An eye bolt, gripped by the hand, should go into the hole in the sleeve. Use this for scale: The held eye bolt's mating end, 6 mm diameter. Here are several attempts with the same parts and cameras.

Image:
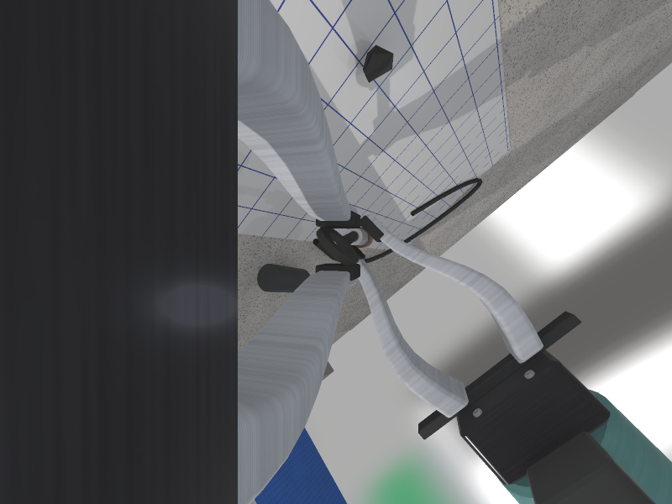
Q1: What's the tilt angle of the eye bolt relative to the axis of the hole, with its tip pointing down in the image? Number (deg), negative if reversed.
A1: -9

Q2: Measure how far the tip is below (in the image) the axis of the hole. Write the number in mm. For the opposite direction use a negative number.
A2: -0.1

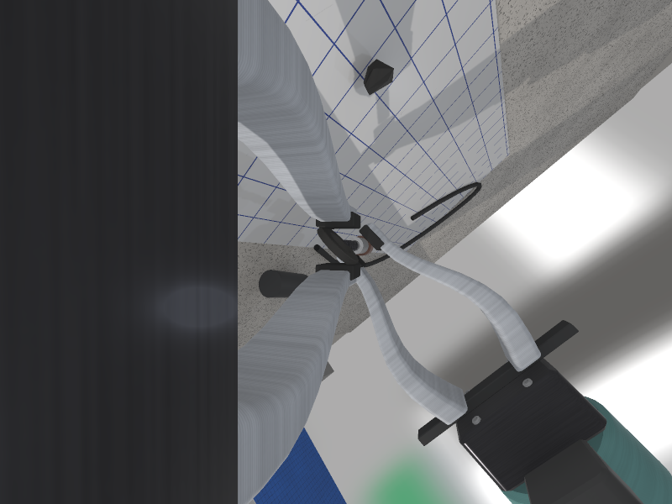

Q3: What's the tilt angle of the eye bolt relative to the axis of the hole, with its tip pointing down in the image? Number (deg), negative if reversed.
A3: 0

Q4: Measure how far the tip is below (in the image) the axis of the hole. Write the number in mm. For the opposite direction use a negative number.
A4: 0.0

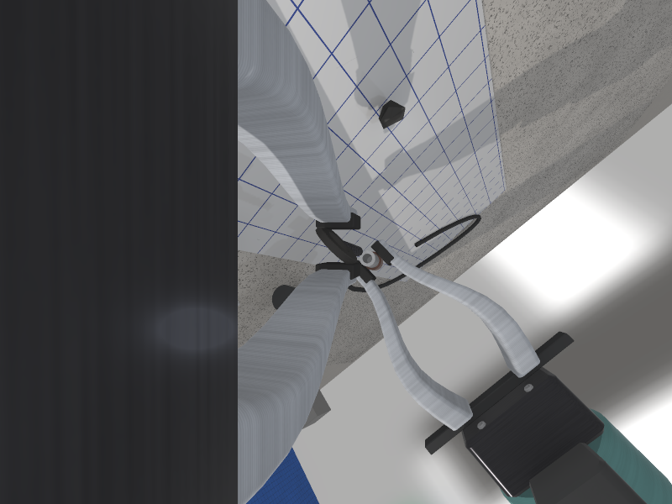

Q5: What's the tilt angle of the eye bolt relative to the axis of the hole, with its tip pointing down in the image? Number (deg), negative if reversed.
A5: 0

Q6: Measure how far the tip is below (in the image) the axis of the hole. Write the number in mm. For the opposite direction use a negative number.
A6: -2.3

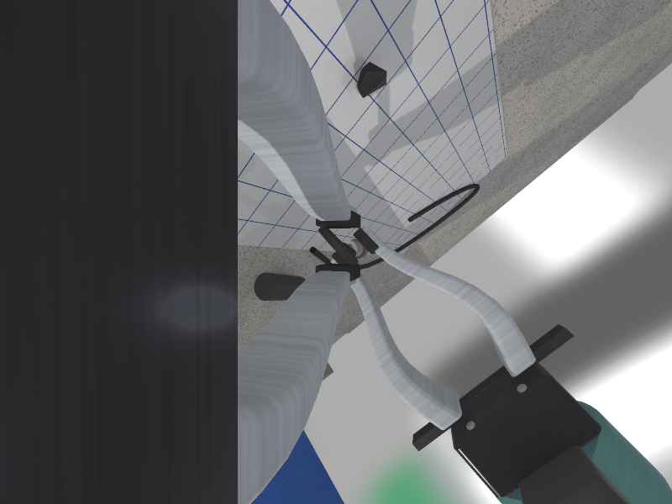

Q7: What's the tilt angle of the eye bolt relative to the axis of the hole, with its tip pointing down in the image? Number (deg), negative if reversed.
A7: +8

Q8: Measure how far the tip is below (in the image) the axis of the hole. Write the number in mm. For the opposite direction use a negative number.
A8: +2.7

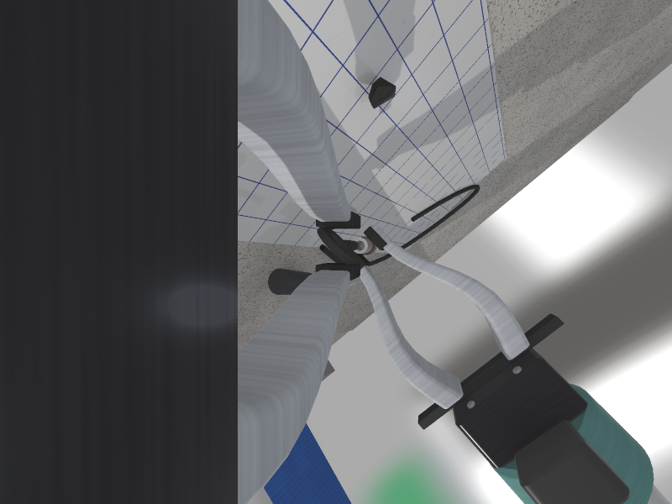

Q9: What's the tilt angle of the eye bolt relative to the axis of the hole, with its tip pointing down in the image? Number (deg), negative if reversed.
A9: 0

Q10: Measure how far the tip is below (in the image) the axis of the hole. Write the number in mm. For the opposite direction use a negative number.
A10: 0.0

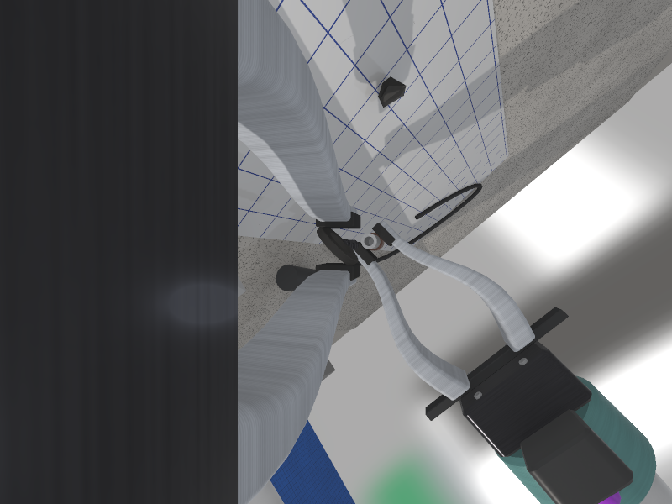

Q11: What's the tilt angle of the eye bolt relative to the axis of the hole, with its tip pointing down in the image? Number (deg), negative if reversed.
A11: -1

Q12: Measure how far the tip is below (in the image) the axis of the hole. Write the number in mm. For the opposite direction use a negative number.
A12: +2.6

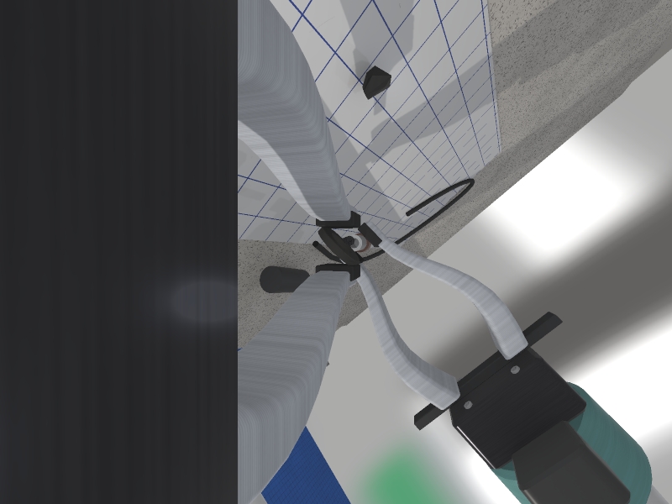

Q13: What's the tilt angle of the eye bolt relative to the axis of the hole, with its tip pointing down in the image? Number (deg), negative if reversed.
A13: -4

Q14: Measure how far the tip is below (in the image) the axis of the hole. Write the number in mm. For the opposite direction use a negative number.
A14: -1.6

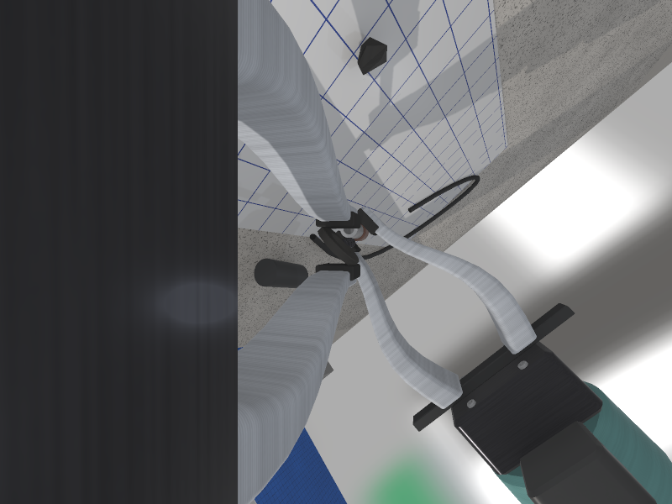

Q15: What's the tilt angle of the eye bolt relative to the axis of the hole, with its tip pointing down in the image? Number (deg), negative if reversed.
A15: -3

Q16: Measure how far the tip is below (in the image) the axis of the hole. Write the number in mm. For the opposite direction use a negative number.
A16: +8.3
